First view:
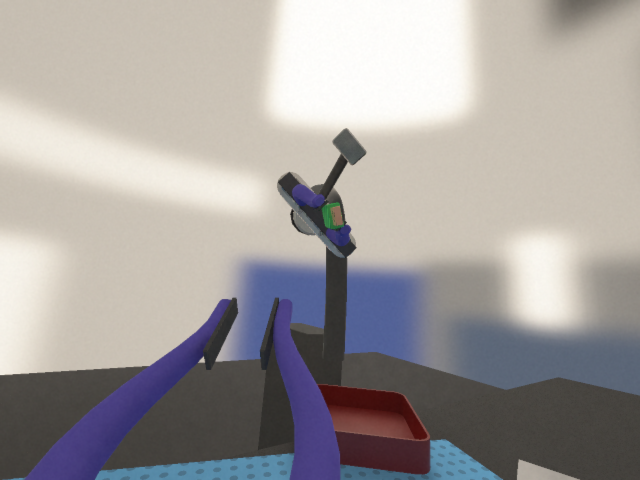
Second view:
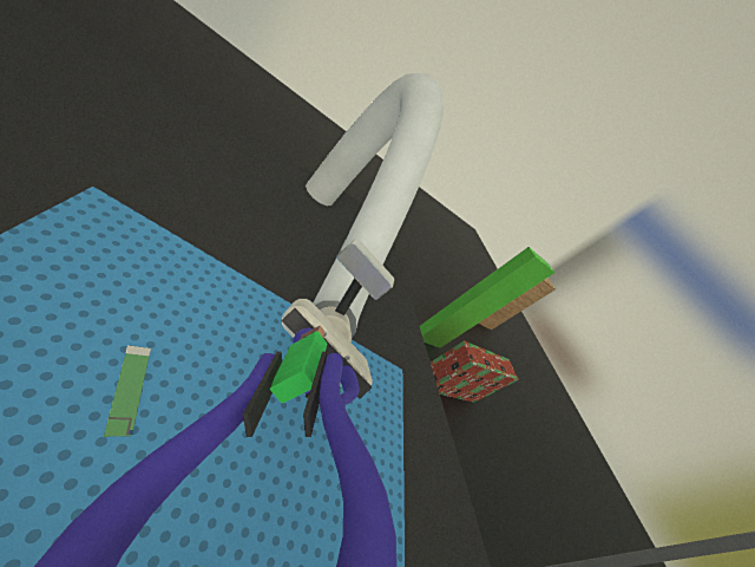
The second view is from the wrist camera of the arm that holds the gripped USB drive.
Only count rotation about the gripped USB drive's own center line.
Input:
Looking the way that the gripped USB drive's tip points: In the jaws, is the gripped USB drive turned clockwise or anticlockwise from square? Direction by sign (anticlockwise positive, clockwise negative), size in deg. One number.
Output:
+30.2

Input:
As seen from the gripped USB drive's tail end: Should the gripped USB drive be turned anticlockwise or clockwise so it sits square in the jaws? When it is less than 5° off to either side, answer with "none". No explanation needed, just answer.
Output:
clockwise
